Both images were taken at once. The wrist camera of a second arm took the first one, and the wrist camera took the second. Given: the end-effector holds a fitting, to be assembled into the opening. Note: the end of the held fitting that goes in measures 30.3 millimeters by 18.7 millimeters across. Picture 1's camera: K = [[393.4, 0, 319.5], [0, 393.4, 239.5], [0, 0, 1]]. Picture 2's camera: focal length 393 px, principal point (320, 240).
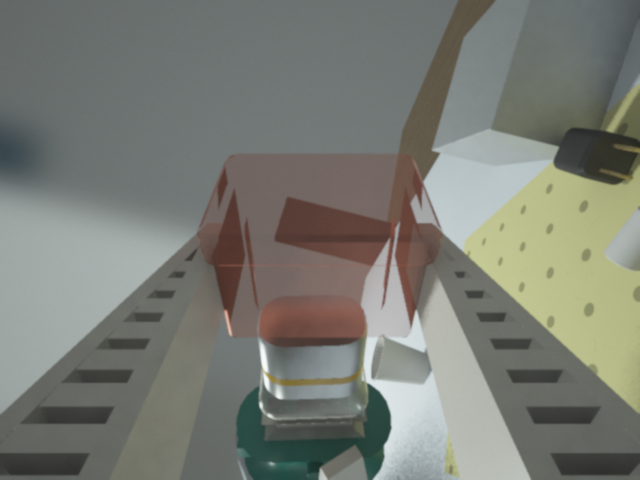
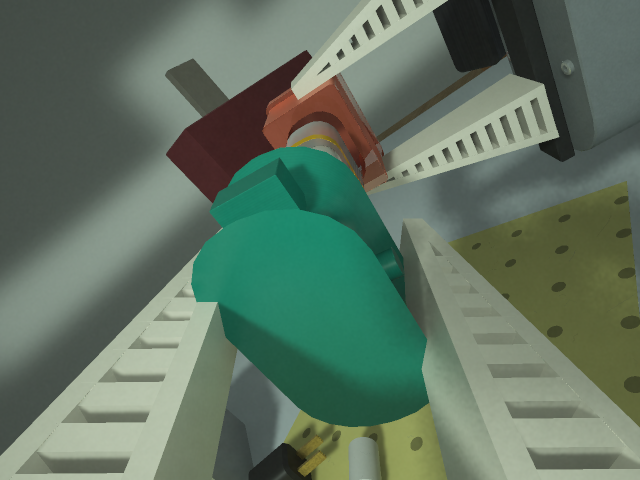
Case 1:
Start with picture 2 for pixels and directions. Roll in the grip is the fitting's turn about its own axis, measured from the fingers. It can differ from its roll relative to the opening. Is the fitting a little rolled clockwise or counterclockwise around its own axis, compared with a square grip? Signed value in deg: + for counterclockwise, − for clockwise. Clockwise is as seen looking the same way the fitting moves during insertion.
29
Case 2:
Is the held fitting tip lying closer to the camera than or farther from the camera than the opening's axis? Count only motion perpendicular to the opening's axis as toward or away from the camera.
Closer
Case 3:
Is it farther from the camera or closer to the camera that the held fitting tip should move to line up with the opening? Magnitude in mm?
1.9 mm farther
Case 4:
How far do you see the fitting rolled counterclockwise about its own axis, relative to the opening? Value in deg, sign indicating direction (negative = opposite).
-2
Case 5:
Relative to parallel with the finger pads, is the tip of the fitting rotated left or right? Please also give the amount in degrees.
0°
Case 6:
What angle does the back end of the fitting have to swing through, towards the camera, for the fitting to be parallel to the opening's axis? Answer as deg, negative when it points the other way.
0
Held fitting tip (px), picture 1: (312, 319)
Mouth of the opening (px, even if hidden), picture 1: (319, 289)
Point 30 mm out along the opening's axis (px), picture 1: (319, 358)
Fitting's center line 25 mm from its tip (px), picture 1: (313, 370)
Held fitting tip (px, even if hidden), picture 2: (325, 163)
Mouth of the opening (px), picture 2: (327, 156)
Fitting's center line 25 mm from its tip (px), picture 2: (325, 198)
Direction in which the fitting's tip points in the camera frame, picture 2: [0.00, -0.56, 0.83]
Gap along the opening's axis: 11.5 mm
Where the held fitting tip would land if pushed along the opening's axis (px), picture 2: (324, 151)
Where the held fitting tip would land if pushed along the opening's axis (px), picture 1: (311, 290)
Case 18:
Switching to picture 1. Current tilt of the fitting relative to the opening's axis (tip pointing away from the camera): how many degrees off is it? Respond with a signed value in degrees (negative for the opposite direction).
0
